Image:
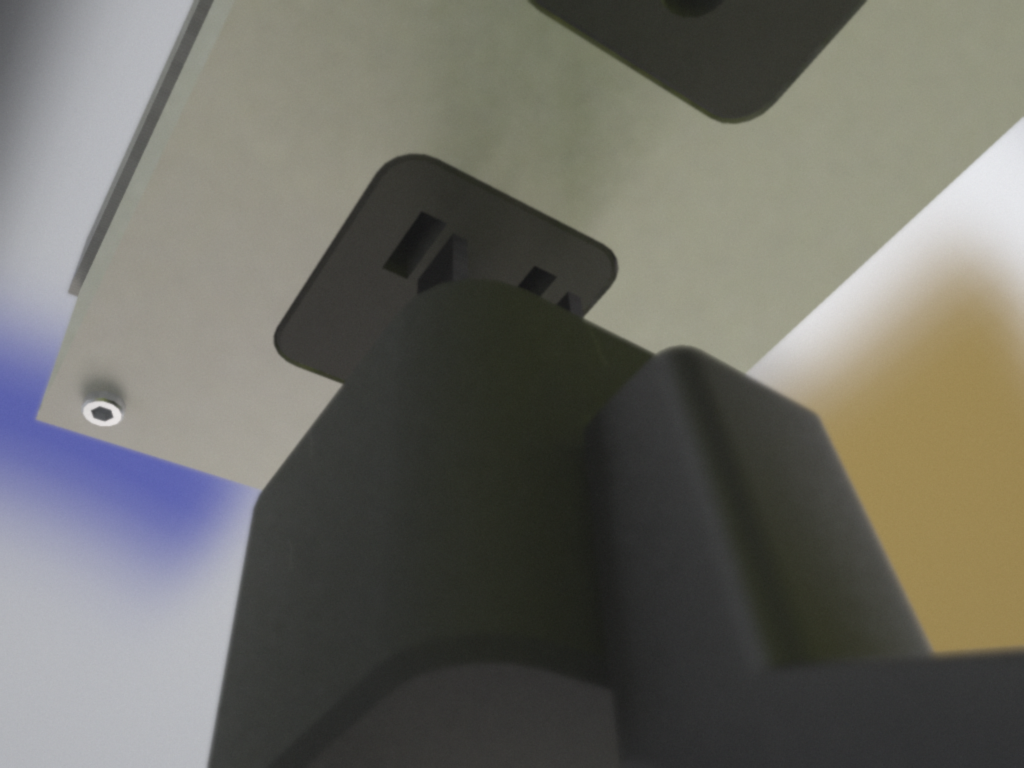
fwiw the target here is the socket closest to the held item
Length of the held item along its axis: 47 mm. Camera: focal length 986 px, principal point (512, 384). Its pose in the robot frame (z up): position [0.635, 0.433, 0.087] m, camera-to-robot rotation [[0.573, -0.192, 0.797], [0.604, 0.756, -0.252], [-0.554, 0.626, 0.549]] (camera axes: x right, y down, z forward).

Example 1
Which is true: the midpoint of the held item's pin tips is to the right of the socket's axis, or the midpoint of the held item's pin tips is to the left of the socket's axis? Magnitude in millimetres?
2.6 mm right
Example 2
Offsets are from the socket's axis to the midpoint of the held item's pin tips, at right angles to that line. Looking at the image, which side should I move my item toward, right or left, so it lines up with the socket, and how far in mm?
Left, 2.6 mm
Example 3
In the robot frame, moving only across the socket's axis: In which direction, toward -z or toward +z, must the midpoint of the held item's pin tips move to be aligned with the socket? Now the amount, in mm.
2.3 mm +z
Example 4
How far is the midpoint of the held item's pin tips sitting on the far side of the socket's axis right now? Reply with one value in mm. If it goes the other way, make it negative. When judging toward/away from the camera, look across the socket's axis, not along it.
-1.1
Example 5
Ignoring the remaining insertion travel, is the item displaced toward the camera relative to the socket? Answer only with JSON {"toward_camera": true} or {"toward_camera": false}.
{"toward_camera": true}
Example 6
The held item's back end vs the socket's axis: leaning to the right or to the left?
left
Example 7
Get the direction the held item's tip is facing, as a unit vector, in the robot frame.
[0.67, -0.74, -0.03]
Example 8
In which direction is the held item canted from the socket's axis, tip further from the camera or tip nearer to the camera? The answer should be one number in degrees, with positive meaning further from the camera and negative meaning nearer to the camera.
0
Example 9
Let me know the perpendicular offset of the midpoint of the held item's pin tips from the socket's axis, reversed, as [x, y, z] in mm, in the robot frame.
[-1.2, -1.0, 2.3]
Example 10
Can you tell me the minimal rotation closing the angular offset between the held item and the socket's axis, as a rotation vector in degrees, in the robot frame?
[-1, -1, -2]
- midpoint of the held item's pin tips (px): (471, 321)
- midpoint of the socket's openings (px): (443, 307)
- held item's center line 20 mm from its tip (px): (474, 481)
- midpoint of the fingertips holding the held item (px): (494, 621)
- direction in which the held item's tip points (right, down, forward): [-0.04, -0.71, 0.70]
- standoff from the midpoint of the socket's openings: 3.6 mm
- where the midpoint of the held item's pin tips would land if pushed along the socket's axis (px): (468, 297)
